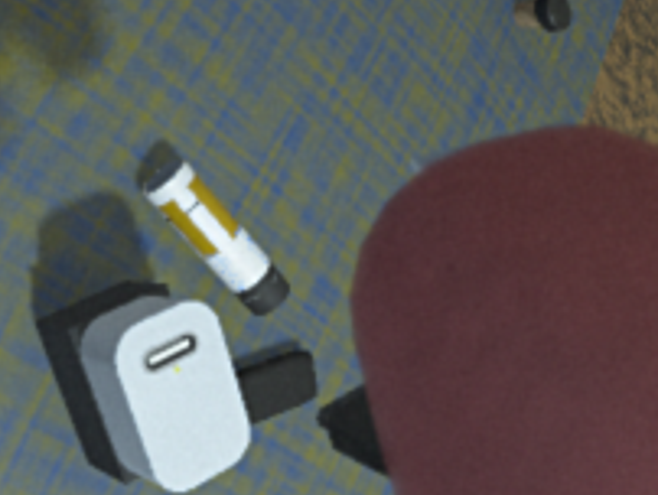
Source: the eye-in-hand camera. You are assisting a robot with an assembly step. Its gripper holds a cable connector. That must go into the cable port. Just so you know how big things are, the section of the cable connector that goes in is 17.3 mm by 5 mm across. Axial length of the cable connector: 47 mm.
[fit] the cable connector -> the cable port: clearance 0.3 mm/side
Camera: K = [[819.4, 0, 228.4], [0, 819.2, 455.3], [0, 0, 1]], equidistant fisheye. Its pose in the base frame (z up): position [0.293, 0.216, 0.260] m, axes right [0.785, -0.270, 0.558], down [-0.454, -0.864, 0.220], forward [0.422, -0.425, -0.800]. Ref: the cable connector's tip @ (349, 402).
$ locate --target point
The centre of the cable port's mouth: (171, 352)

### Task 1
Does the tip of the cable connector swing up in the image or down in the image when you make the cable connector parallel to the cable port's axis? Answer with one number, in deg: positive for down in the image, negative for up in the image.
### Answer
6
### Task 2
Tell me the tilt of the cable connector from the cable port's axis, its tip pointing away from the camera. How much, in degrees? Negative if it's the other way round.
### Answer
4
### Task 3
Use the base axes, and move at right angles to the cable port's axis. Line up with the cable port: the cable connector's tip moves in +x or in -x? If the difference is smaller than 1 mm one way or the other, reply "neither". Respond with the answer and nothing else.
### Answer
+x
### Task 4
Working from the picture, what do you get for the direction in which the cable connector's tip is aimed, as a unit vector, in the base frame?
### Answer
[0.11, 0.04, -0.99]
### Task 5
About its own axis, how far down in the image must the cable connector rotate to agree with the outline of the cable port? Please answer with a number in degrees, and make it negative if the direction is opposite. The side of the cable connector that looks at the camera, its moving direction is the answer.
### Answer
-3
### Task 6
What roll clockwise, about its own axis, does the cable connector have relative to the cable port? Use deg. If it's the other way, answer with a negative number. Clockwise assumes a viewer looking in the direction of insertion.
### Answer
-3
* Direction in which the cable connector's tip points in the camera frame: [-0.48, -0.30, 0.82]
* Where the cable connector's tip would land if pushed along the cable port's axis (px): (159, 355)
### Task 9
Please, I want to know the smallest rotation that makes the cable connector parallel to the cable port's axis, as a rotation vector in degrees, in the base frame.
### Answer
[-2, 6, 0]
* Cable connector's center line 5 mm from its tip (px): (363, 408)
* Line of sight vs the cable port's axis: 31°
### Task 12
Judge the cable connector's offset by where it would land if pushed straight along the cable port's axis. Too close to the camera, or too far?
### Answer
Too close.
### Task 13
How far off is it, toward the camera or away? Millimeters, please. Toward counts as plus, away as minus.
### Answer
+3.6 mm
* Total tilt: 7°
